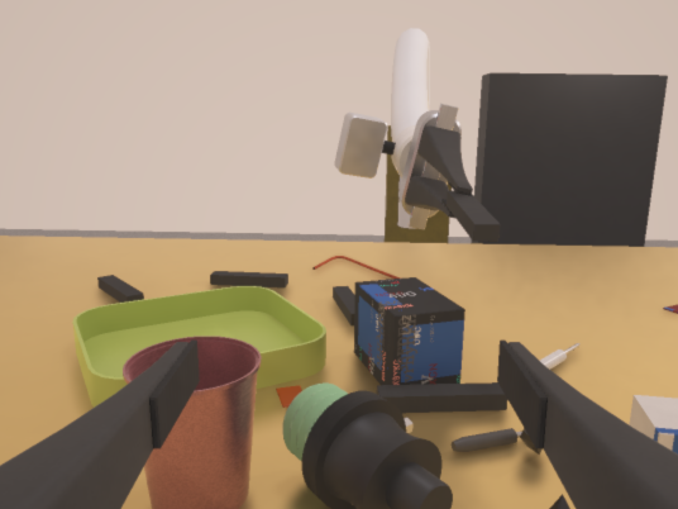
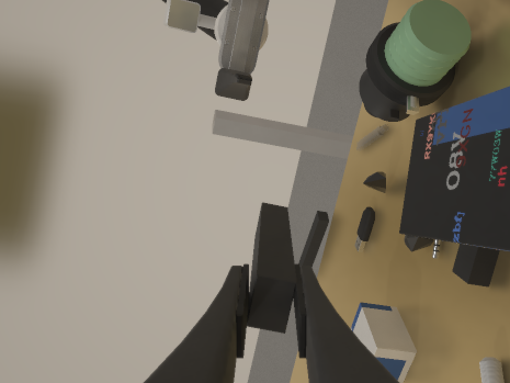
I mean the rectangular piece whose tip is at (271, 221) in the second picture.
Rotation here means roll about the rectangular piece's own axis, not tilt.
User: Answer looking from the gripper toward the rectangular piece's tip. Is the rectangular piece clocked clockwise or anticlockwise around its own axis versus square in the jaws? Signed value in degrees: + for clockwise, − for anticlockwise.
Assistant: 11
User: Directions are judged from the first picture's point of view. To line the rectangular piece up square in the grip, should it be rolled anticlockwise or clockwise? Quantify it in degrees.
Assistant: 11° clockwise
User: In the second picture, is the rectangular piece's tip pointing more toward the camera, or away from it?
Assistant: Away
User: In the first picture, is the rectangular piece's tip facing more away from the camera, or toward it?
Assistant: Toward
